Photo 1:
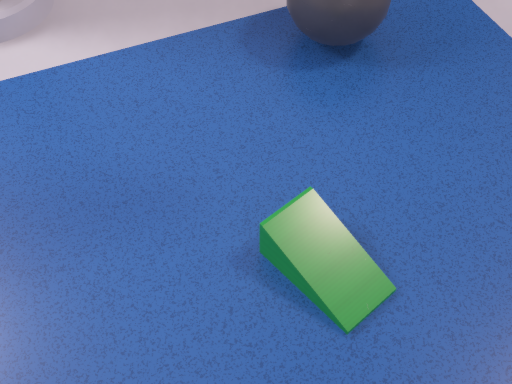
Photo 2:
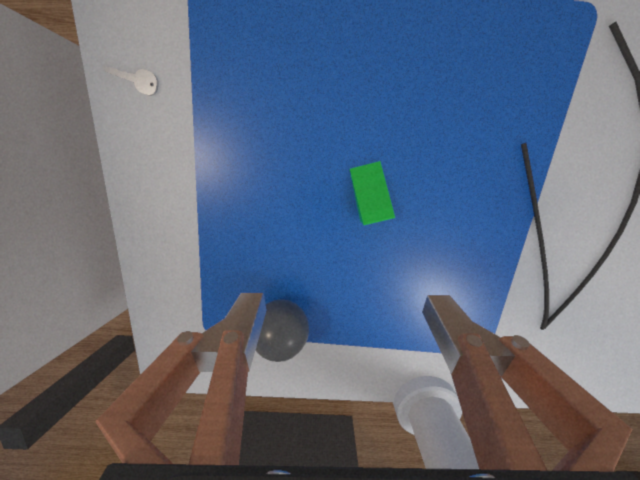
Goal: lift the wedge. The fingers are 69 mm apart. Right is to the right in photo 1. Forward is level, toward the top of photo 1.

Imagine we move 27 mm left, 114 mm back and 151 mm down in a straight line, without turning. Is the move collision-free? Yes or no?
Yes
